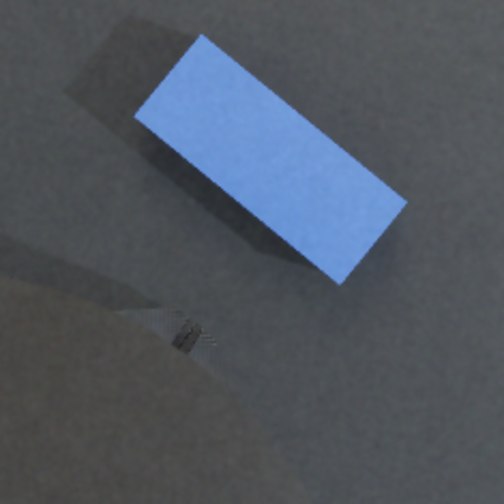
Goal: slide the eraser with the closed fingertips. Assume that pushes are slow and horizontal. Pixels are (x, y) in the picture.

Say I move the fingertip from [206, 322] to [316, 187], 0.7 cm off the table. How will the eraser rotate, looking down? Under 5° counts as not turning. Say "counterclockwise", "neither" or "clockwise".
counterclockwise
